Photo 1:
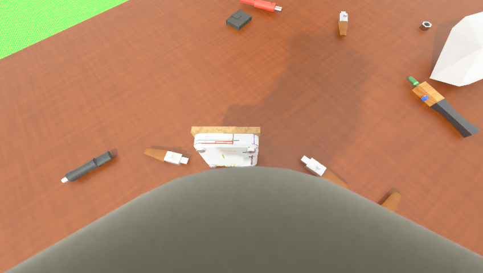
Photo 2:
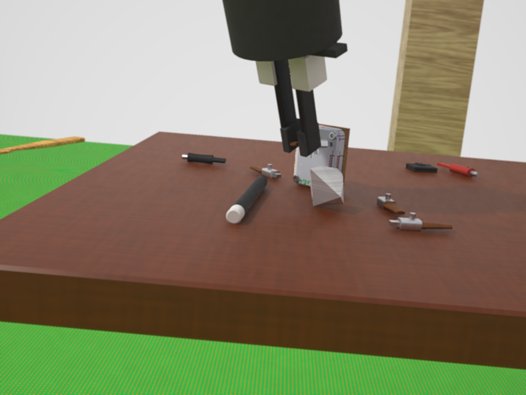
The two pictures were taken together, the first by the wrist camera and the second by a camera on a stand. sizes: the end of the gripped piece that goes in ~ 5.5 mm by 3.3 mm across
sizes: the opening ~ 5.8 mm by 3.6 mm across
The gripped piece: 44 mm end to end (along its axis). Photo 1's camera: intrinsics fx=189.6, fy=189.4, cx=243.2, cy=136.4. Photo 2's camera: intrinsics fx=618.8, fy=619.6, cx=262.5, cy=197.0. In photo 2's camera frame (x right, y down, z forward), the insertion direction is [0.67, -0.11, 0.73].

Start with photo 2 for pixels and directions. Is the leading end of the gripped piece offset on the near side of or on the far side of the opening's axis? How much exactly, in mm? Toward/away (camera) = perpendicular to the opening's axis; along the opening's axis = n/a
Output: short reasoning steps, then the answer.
Photo 2: tip at [327, 144], opening at [329, 144]
Photo 1: tip at [248, 158], opening at [246, 152]
Let g be the gap along the axis, d the offset away from photo 2's camera, and s the offset downward in photo 2
s ≈ -0.2 mm
In photo 2 it looks 1.5 mm out along the axis: 0.59 g + 0.81 d = 1.5
In photo 1 it looks 3.8 mm out along the axis: 0.95 g + 0.08 d + 0.31 s = 3.8
Solving: g = 4.2 mm, d = -1.2 mm
=> Near side, 1.2 mm

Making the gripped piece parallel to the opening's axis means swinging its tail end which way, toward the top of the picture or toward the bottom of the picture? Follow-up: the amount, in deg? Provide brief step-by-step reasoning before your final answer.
Tip at [327, 144]
30 mm back along its center line: [304, 144]
If it were straight, that would be at [305, 146]
The difference has a component of 2.2 px toward the top of the picture
At about 1.26 px/mm, that's 2.2 / 1.26 = 1.7 mm
Its tail end leans asin(1.7 / 30) = 3° that way, so its tip points toward the bottom of the picture
=> Down, 3°

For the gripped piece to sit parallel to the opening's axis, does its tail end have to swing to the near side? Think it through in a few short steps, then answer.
Tip at [327, 144]
30 mm back along its center line: [304, 144]
If it were straight, that would be at [305, 146]
The difference has a component of 0.9 px to the far side
At about 0.98 px/mm, that's 0.9 / 0.98 = 0.9 mm
Its tail end leans asin(0.9 / 30) = 2° that way, so its tip points to the near side
=> Yes

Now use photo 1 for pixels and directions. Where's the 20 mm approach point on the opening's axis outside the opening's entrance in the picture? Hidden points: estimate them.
[245, 180]

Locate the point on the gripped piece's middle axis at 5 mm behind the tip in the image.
[247, 164]

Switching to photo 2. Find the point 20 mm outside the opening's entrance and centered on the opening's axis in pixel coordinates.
[315, 145]

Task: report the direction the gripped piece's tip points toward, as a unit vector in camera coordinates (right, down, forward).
[0.69, -0.05, 0.72]

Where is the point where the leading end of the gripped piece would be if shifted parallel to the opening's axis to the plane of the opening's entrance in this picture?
[330, 144]

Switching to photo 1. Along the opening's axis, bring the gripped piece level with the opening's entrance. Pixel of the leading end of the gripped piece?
[248, 152]
